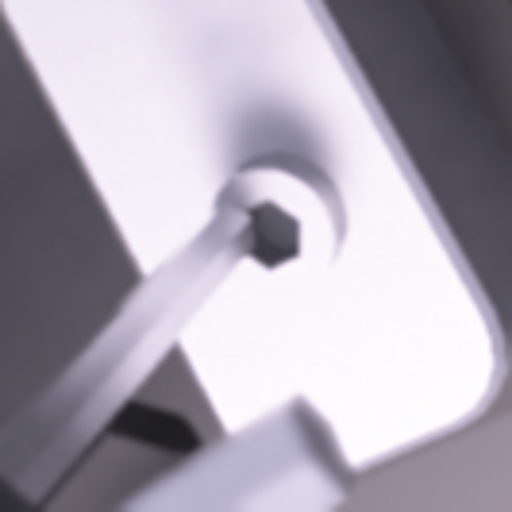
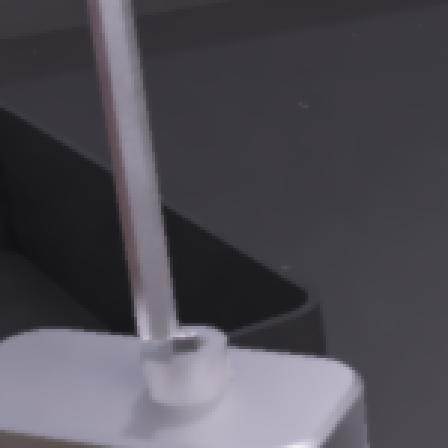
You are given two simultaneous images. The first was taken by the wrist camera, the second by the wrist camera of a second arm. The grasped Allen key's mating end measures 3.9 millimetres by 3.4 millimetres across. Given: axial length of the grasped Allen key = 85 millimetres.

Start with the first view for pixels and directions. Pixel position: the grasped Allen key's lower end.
(229, 230)
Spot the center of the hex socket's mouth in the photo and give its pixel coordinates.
(268, 235)
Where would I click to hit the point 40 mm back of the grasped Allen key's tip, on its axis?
(50, 430)
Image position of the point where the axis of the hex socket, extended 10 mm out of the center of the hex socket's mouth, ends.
(232, 277)
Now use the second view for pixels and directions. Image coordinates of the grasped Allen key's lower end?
(159, 335)
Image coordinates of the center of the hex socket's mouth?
(183, 344)
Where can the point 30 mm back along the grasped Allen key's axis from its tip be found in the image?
(114, 33)
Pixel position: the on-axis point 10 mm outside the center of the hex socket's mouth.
(170, 253)
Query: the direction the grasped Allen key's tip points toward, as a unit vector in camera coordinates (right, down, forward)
[0.08, 0.89, 0.46]
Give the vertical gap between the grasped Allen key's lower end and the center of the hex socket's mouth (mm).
1.7 mm
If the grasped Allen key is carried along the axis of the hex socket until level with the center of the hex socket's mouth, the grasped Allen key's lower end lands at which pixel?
(161, 350)
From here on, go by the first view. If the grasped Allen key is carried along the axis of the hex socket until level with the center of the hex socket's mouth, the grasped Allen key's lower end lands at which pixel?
(235, 224)
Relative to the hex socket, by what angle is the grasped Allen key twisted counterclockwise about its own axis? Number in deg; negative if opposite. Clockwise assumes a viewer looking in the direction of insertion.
6
